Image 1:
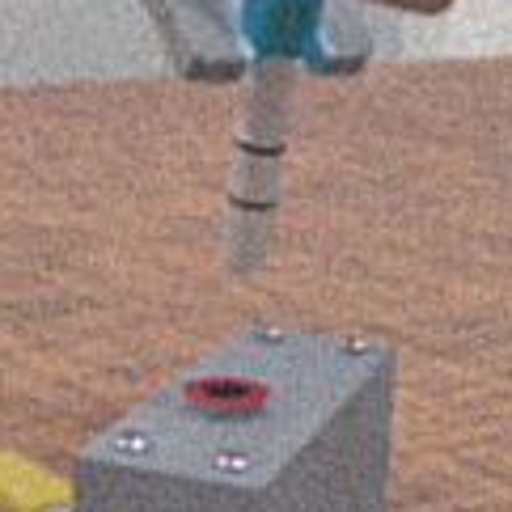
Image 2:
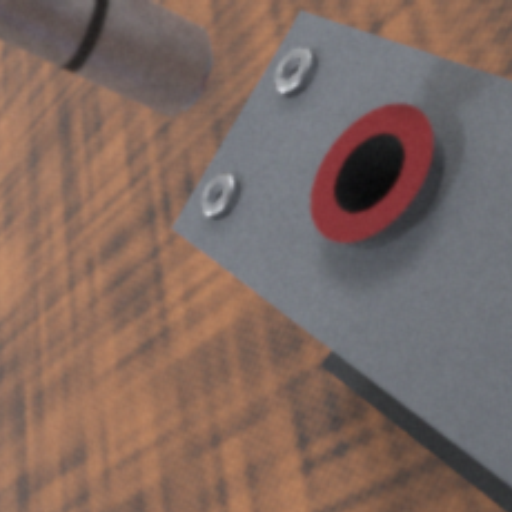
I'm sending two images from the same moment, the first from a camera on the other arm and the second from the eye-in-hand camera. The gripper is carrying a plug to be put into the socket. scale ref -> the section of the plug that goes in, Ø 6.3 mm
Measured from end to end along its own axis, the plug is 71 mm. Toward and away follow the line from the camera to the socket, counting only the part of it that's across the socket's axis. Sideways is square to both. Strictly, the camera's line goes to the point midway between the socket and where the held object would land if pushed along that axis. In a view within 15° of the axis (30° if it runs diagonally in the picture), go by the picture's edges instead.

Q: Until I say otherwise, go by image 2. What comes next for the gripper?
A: Swing the plug's rear end 9.1° up in the image and 6.7° toward the camera, pivoting on its leading end. Shift the plug 2.1 mm up in the image and 1.4 mm toward the camera. Then slide it straight in.
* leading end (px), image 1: x=242, y=264
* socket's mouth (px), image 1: x=226, y=390
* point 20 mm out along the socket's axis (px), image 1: x=232, y=245
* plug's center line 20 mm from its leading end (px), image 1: x=263, y=120
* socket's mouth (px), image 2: x=368, y=173
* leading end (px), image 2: x=195, y=78
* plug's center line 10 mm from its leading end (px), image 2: x=75, y=19
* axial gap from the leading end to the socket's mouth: 18.1 mm
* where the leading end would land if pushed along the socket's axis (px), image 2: x=343, y=188
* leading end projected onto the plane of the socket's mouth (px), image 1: x=235, y=396
